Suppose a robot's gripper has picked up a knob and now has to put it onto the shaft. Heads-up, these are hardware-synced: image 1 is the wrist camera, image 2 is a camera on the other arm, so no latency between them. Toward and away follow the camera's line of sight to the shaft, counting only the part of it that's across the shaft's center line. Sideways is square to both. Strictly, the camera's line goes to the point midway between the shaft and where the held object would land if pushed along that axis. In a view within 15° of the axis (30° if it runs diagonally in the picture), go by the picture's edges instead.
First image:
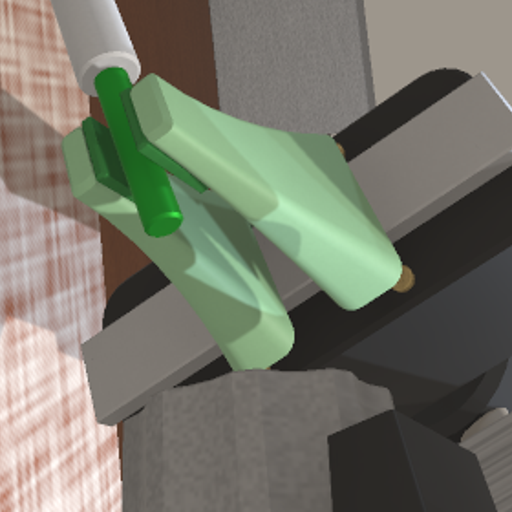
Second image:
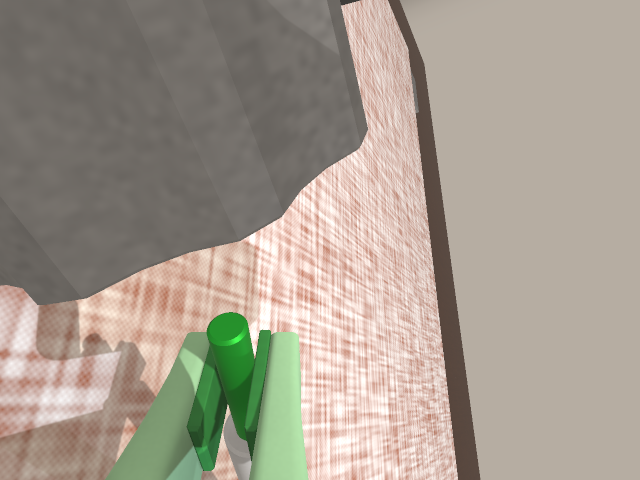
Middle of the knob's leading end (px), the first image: (258, 414)
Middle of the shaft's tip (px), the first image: (165, 227)
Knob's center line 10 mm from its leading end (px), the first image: (266, 500)
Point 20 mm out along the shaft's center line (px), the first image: (210, 352)
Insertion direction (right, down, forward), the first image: [-0.37, -0.69, 0.62]
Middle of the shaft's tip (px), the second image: (226, 326)
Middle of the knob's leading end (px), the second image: (182, 170)
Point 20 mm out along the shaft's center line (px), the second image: (199, 215)
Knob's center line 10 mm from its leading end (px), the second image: (123, 54)
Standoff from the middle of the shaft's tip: 28.6 mm
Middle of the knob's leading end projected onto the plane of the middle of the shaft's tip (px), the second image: (229, 353)
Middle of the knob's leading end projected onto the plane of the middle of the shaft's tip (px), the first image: (188, 231)
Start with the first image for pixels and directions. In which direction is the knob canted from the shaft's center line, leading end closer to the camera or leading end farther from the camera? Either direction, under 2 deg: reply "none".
none
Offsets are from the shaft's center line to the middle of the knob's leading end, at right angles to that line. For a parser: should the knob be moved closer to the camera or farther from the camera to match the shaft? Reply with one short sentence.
It should be moved closer to the camera.
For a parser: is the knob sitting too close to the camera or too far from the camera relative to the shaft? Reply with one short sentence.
It is too far from the camera.
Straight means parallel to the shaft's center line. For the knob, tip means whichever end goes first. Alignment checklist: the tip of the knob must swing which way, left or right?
left
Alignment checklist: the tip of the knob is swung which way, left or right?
right
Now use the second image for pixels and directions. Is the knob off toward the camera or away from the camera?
toward the camera
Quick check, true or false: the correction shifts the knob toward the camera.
False
